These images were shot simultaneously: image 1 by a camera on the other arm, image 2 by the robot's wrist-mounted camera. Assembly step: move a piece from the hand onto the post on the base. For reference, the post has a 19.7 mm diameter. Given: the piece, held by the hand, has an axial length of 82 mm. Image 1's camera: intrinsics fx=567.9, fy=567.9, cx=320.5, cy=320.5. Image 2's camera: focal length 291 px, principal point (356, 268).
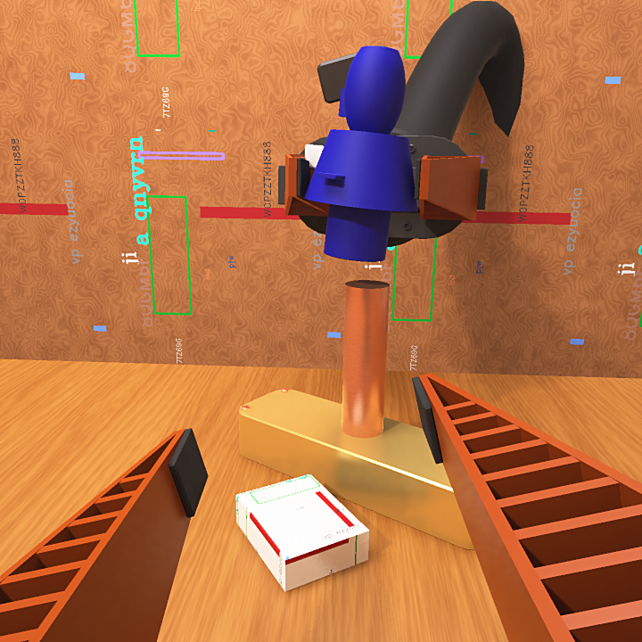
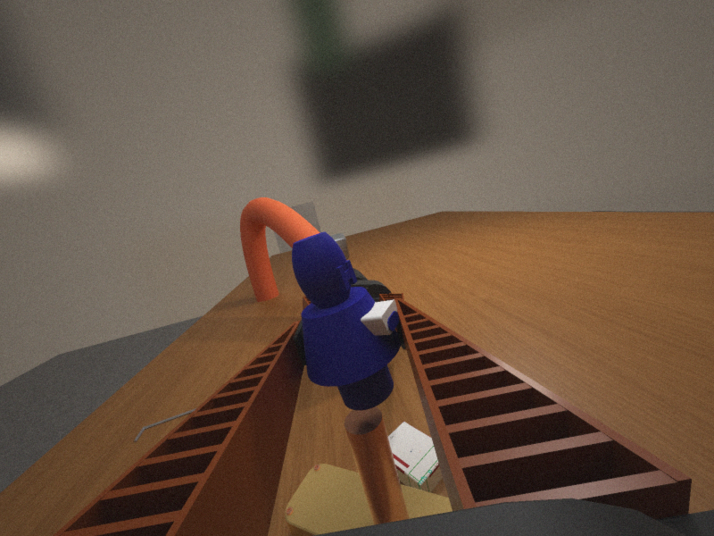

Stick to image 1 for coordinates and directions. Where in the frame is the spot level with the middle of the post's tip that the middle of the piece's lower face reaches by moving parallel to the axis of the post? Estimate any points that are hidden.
(353, 284)

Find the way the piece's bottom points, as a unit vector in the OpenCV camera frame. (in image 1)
[-0.11, 0.96, 0.27]

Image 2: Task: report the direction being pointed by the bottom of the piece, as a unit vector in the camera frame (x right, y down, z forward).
[0.33, 0.92, 0.21]

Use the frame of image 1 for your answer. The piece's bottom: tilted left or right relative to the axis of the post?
left

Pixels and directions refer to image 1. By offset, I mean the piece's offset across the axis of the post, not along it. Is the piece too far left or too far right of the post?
left

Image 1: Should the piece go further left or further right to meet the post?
right

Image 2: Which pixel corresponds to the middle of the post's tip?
(363, 419)

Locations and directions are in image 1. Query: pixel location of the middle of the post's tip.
(367, 284)

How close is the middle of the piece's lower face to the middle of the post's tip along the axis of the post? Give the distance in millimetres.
12.8 mm

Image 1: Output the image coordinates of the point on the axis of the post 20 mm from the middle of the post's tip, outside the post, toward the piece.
(369, 238)

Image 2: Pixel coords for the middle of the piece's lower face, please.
(368, 390)

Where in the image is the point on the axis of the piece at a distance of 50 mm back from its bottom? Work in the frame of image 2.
(334, 301)

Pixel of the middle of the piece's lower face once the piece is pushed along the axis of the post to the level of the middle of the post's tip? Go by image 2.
(374, 412)

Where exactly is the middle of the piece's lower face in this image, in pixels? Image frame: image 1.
(354, 255)

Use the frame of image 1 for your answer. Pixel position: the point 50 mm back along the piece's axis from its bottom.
(369, 135)

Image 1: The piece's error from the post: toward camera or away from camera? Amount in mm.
Toward camera, 2.5 mm.

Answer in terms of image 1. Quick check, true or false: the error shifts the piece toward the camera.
True

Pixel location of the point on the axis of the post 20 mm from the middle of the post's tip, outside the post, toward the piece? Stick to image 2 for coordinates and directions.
(353, 384)
